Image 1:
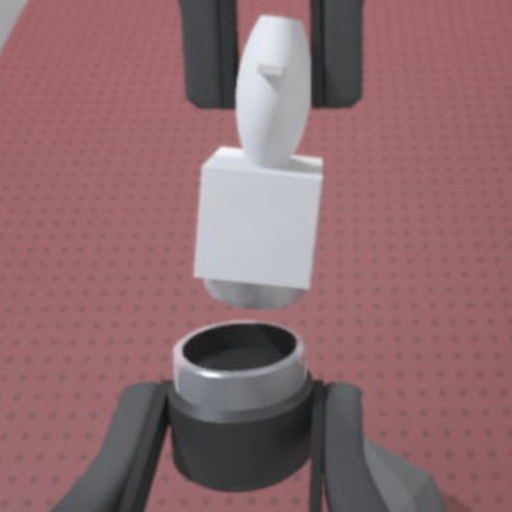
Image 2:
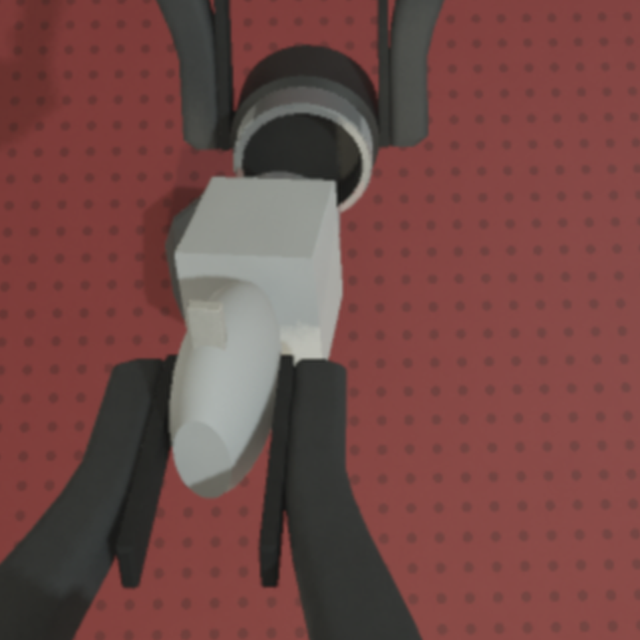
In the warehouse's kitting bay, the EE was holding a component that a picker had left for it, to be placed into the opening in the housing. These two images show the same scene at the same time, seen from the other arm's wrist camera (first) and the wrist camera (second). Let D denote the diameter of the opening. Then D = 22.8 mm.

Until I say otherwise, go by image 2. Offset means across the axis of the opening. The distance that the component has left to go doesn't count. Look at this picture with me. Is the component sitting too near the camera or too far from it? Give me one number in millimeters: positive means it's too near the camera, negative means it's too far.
-5 mm

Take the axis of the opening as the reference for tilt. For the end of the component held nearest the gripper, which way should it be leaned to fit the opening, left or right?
right

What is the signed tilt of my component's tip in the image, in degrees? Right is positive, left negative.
7°

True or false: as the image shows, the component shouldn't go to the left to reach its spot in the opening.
True
